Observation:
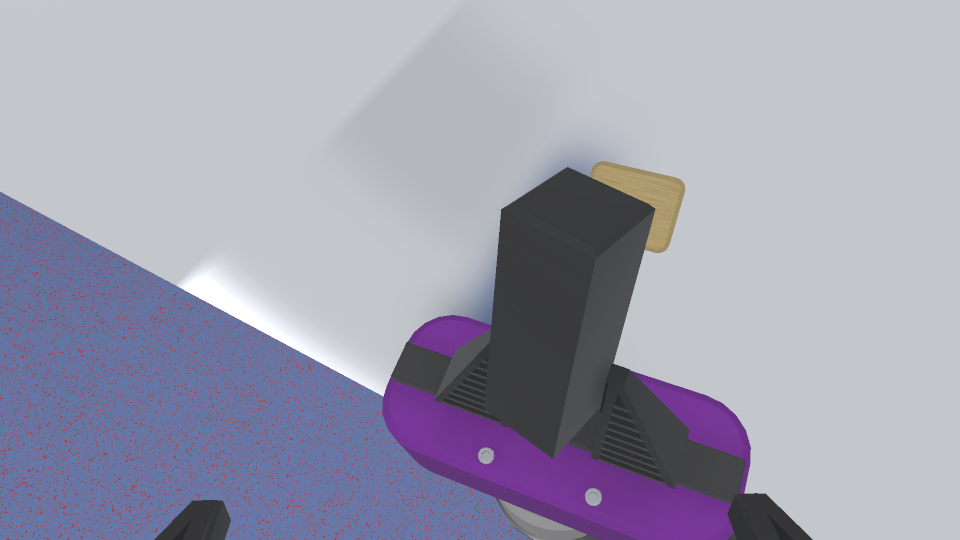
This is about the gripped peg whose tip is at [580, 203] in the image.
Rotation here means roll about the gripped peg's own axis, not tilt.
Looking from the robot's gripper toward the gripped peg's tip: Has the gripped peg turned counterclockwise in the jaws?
yes
